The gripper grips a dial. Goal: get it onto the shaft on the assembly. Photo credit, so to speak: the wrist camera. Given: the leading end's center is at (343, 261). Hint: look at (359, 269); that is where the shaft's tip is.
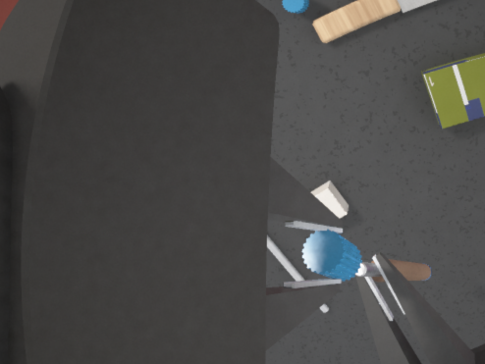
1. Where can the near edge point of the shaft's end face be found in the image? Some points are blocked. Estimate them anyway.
(364, 269)
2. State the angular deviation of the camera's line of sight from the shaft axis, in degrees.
22
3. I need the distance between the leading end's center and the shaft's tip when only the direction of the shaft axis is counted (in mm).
21
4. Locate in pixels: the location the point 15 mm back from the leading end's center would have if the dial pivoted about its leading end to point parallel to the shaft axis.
(326, 260)
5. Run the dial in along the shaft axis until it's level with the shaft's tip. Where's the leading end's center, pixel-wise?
(361, 263)
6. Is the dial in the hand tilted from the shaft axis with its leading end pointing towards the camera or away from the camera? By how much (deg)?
5° away
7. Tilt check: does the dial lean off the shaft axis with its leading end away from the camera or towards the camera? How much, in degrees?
5° away
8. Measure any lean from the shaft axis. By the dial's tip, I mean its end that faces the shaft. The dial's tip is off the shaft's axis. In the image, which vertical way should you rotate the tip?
Up
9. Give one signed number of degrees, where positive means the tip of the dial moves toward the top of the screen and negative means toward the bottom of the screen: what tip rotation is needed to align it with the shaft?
8
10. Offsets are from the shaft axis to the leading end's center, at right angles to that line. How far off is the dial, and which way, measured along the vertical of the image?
3 mm toward the top
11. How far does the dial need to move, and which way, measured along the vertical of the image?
3 mm toward the bottom
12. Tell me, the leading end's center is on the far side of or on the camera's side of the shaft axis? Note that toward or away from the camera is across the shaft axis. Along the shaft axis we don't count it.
Camera's side
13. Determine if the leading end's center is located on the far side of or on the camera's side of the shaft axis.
Camera's side
